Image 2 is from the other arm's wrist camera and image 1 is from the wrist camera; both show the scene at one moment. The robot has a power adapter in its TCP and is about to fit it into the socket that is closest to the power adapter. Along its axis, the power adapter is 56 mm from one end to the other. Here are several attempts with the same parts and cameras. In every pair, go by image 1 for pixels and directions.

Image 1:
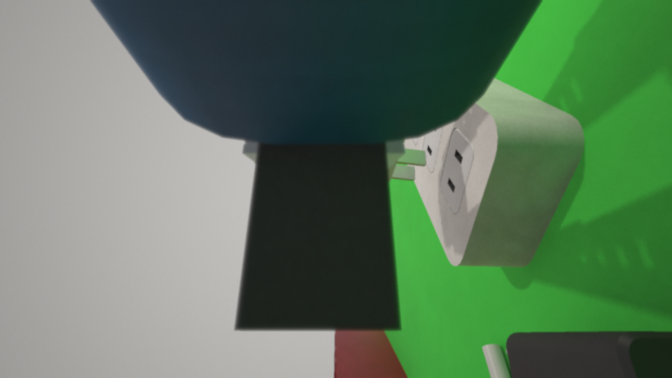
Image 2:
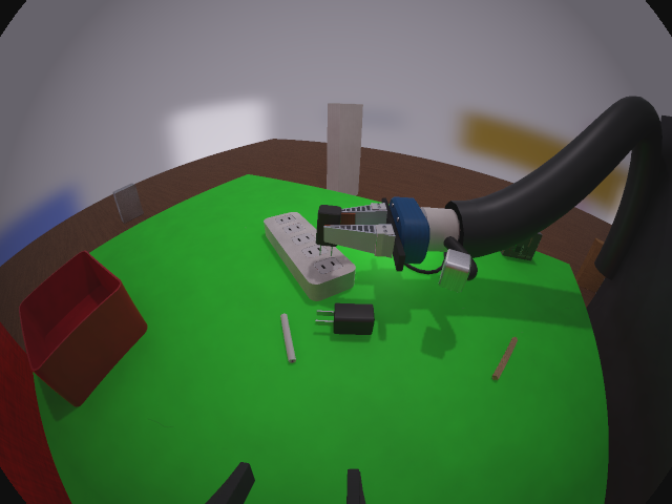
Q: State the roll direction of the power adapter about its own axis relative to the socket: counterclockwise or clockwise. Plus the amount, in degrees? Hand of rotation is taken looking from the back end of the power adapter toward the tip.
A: clockwise, 34 degrees
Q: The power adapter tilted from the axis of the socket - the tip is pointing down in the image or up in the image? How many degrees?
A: down, 5 degrees
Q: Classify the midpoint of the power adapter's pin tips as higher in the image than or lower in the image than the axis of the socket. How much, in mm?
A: higher, 1.5 mm
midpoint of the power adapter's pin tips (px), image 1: (419, 166)
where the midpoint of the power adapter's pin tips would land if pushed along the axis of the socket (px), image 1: (450, 167)
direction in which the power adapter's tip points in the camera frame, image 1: [0.99, 0.11, 0.06]

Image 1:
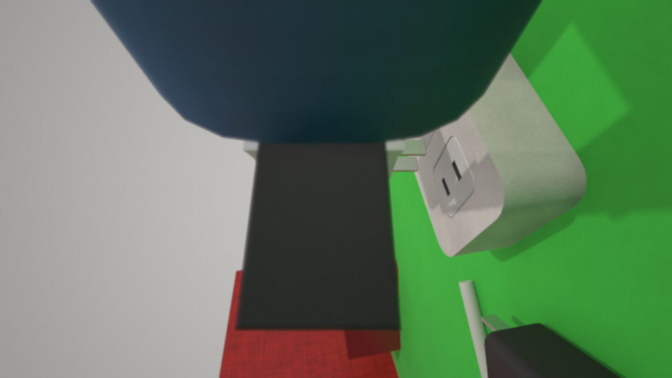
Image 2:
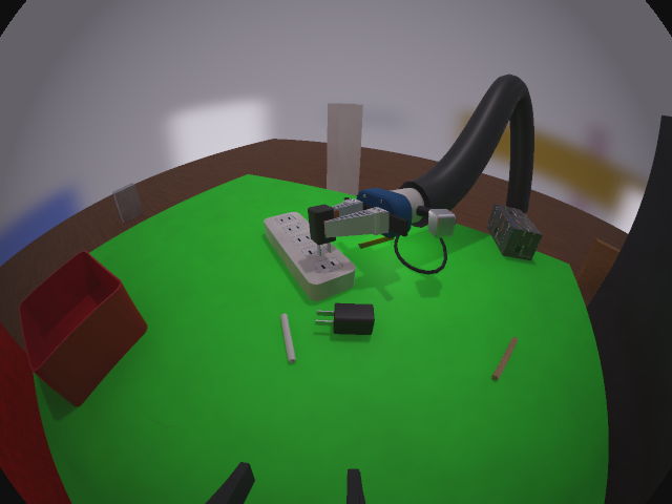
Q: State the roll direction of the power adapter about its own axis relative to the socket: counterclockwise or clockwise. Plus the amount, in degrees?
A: clockwise, 3 degrees
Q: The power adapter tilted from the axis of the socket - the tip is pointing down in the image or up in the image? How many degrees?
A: down, 8 degrees
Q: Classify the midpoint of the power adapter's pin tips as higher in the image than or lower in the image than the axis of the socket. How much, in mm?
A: higher, 10.6 mm
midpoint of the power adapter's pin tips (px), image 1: (421, 156)
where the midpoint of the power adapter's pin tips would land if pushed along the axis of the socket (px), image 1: (442, 153)
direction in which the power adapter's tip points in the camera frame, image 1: [1.00, 0.00, 0.00]

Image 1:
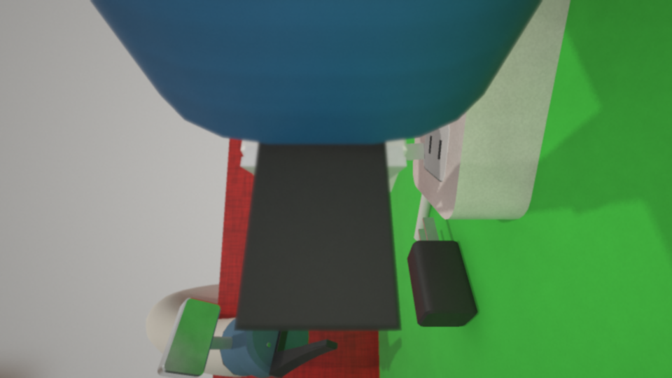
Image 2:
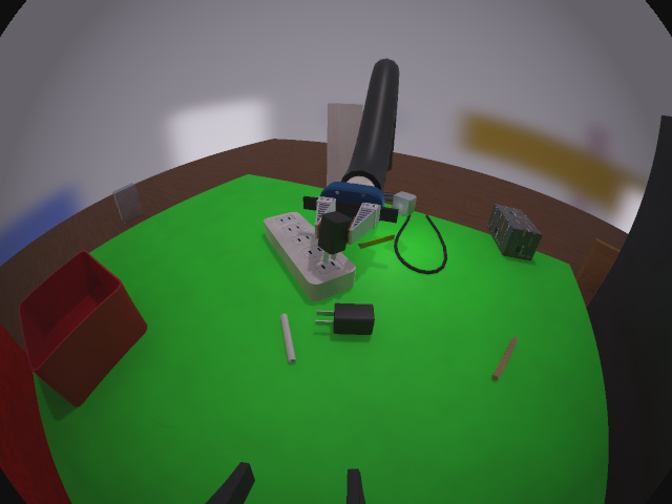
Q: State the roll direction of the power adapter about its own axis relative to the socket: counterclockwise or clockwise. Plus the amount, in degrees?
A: counterclockwise, 13 degrees
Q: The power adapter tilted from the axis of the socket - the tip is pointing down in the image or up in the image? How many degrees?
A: up, 3 degrees
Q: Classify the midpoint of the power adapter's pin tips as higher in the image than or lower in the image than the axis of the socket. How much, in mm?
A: lower, 2.0 mm
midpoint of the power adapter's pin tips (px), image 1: (417, 152)
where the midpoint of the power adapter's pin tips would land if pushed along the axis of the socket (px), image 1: (434, 152)
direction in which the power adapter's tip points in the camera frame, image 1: [0.99, -0.06, 0.13]
